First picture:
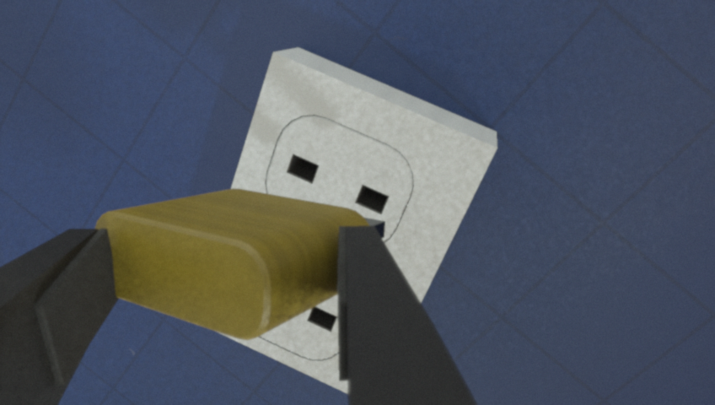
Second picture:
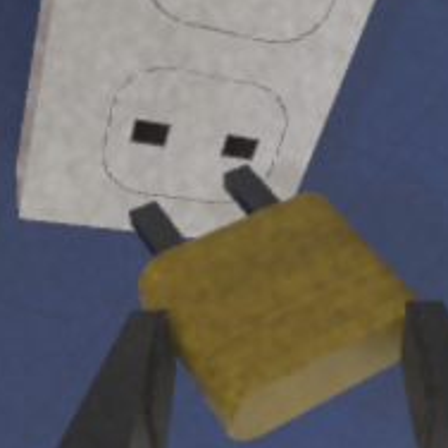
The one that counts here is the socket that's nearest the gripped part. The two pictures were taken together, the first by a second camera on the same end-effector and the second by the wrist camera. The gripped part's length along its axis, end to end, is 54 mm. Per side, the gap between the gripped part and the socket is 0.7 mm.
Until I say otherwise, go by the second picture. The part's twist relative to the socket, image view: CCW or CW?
CCW
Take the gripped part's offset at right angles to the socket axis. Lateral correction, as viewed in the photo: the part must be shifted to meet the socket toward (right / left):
Right
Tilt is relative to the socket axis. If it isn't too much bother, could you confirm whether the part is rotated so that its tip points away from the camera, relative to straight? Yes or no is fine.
No
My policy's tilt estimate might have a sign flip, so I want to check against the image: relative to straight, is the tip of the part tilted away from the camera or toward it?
The tip is tilted toward the camera.
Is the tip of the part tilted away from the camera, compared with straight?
No
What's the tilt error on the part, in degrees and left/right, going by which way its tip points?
16.3° left
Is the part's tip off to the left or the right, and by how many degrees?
The left, 16.3°
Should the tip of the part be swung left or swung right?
It should be swung right.
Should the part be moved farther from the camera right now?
Yes
